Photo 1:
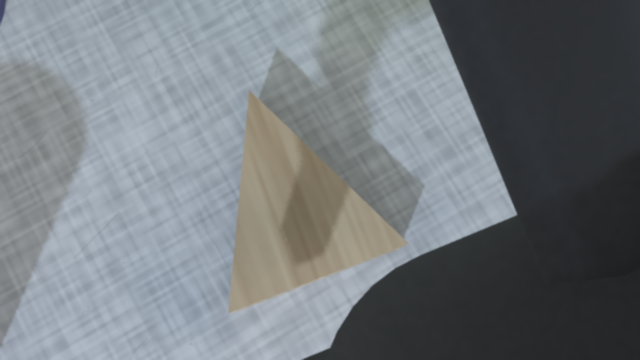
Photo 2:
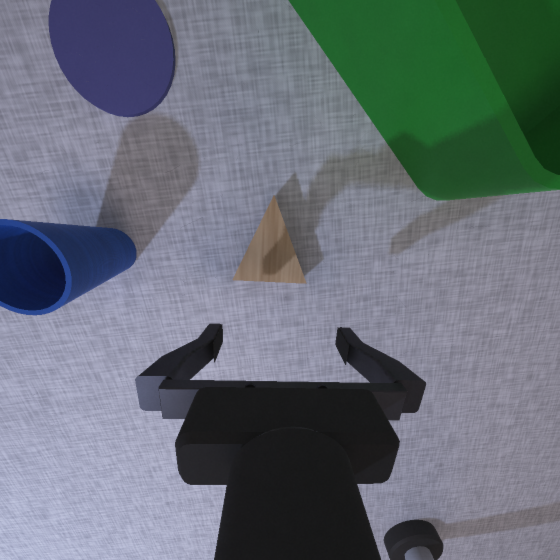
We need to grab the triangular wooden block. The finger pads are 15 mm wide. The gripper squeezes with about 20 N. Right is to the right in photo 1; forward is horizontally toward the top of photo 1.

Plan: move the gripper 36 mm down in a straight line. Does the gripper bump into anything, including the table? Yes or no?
No
